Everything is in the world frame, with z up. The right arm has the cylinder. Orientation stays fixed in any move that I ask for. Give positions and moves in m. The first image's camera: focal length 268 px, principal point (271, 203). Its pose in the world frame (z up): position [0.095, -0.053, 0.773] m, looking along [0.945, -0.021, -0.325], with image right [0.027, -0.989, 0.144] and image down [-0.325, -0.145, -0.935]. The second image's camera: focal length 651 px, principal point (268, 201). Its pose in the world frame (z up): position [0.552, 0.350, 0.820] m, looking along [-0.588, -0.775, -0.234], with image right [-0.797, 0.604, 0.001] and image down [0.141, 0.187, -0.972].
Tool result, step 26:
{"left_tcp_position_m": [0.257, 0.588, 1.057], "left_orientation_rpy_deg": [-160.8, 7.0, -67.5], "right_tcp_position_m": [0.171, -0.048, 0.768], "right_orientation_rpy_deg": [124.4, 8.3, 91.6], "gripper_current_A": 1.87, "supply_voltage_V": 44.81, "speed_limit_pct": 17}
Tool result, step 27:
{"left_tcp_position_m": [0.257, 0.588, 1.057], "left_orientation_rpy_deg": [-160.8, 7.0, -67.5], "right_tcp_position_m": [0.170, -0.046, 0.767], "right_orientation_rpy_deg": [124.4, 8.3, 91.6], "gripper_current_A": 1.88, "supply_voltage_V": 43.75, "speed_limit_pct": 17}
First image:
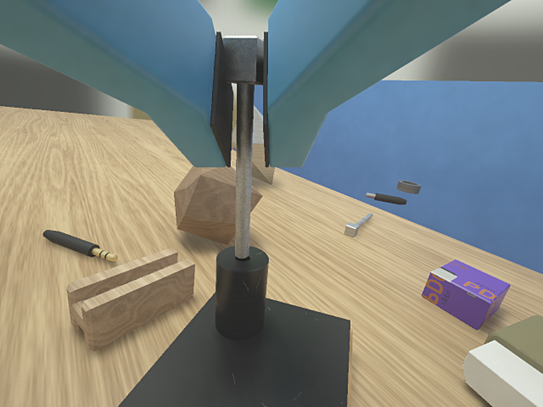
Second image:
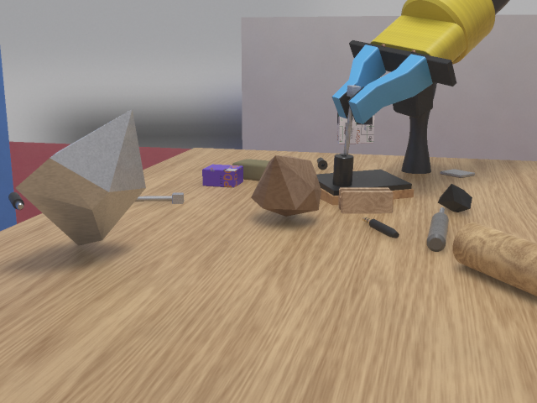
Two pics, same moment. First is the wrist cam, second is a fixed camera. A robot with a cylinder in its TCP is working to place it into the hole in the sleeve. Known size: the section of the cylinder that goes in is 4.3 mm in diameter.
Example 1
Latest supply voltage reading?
43.75 V
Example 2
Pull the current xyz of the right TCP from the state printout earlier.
[0.170, -0.046, 0.767]
